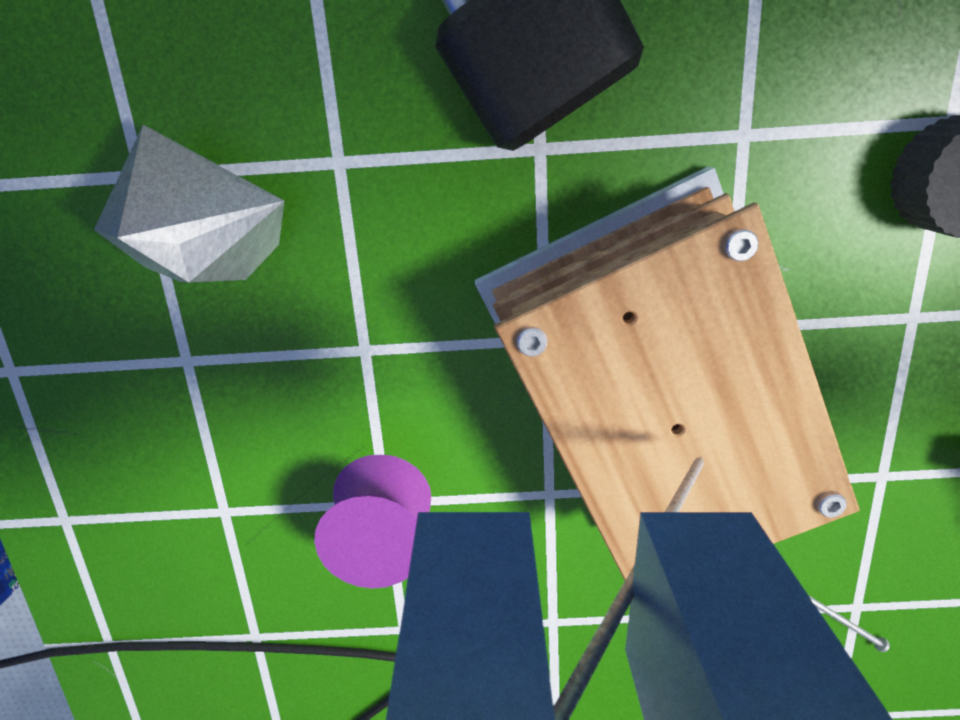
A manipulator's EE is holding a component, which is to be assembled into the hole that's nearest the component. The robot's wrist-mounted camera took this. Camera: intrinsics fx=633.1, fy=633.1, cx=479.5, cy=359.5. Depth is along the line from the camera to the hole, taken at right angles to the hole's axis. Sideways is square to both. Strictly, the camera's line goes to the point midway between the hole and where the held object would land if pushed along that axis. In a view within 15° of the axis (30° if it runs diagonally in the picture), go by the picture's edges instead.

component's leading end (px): (701, 457)
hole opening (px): (677, 430)
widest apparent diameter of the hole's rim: 12 px
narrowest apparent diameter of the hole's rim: 10 px
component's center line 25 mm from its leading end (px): (672, 510)
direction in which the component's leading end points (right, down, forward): [0.49, -0.22, 0.85]
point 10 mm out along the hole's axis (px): (692, 454)
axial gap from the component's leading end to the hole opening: 8 mm
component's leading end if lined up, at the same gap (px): (689, 450)
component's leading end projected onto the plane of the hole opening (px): (688, 437)
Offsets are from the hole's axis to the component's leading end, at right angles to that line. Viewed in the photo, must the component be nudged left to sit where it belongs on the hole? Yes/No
Yes
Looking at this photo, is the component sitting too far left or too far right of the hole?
It's sitting too far right.
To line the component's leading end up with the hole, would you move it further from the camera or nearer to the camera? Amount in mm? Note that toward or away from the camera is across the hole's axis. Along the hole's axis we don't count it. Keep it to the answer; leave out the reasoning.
3 mm nearer
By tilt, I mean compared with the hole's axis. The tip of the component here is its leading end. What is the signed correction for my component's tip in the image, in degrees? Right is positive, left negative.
-20°
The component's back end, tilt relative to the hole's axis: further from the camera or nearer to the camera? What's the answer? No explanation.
nearer
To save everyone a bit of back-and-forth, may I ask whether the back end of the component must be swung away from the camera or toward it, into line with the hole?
Away
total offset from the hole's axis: 3 mm
